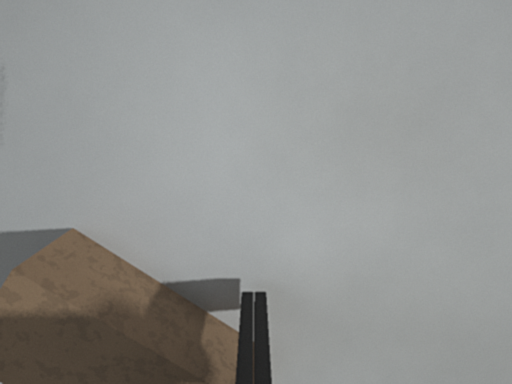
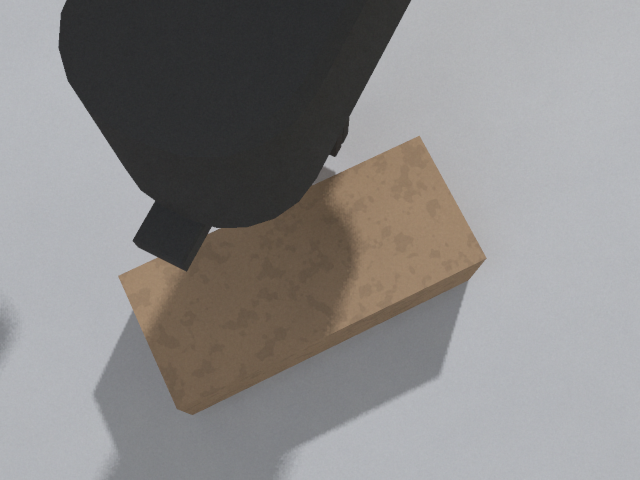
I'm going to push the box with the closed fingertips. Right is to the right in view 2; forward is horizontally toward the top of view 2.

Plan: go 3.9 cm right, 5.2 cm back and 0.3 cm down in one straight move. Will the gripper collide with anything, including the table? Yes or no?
Yes
